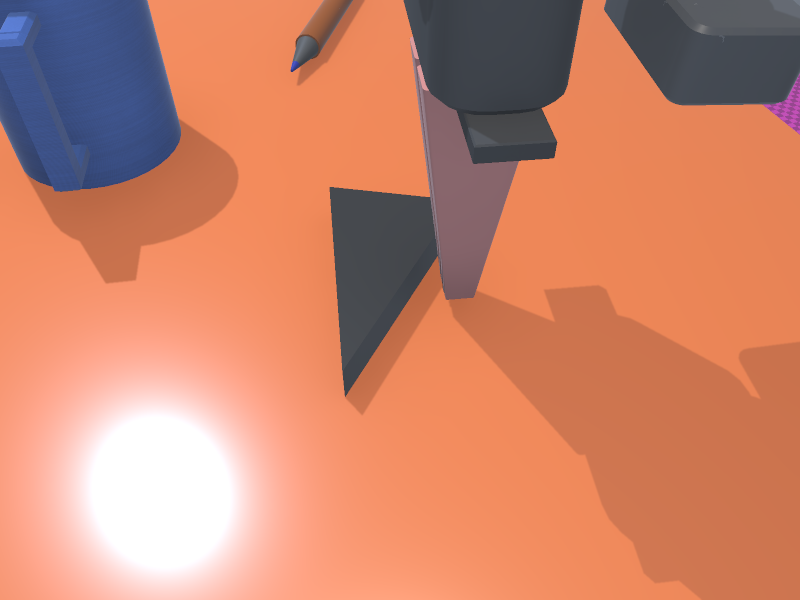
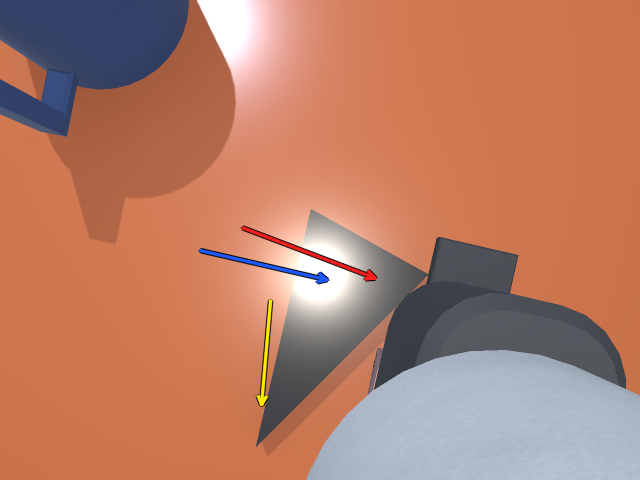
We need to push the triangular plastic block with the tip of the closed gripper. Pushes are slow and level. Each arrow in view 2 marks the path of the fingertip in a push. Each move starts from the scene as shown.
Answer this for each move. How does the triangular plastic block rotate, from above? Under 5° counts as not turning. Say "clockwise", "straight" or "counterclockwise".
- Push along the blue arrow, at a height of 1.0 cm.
clockwise
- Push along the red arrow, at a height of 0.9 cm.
clockwise
